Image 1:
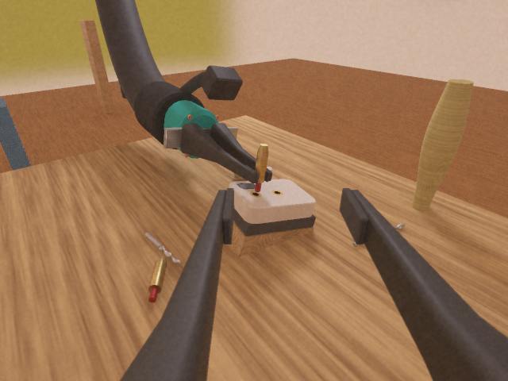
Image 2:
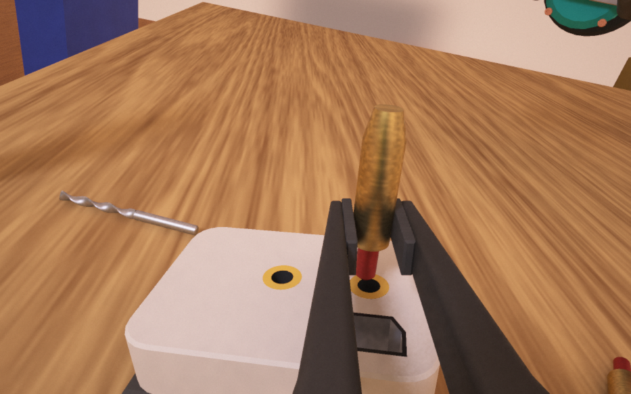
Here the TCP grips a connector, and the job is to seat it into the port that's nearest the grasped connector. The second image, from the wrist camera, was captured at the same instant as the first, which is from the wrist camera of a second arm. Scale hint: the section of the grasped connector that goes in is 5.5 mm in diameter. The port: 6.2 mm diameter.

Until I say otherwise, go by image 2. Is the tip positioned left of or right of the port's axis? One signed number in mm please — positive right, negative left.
-1.3
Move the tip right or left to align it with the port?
right
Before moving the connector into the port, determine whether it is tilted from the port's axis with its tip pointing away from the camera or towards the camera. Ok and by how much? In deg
1° towards
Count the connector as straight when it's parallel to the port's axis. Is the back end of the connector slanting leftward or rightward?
It slants rightward.
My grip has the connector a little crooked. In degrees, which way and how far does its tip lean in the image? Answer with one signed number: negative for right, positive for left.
4°
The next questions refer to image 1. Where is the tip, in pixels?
(257, 191)
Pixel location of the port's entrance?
(255, 194)
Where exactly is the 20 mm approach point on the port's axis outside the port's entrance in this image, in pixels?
(259, 174)
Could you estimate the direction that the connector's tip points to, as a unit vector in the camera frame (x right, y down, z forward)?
[-0.12, 0.88, 0.46]
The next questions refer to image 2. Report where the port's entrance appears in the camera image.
(368, 285)
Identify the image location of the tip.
(364, 275)
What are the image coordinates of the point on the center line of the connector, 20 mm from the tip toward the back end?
(374, 209)
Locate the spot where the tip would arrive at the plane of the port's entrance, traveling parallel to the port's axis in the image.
(364, 285)
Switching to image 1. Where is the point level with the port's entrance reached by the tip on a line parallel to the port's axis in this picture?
(256, 194)
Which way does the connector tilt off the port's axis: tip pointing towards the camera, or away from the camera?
away
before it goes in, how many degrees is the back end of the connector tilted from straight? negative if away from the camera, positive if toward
+3°
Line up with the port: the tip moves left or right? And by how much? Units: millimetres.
1.1 mm left
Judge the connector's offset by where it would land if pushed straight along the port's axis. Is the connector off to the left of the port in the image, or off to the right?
It's off to the right.
